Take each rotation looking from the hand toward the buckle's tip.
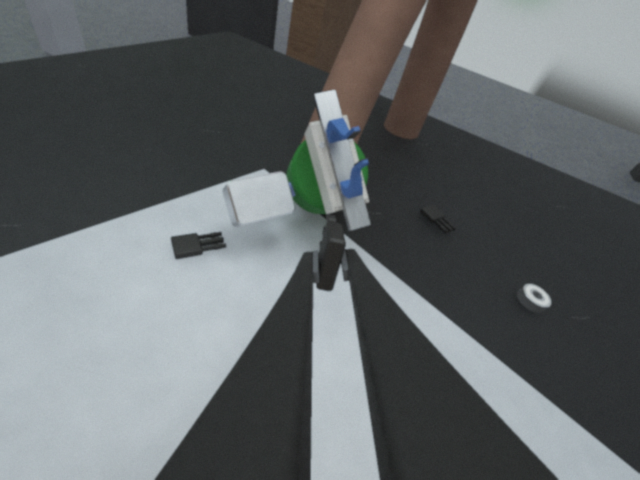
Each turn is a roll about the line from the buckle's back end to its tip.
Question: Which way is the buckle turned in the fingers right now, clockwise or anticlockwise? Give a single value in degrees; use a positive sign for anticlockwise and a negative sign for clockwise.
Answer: -17.6

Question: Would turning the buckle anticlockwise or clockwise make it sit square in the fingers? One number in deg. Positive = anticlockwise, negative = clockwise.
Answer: 17.6
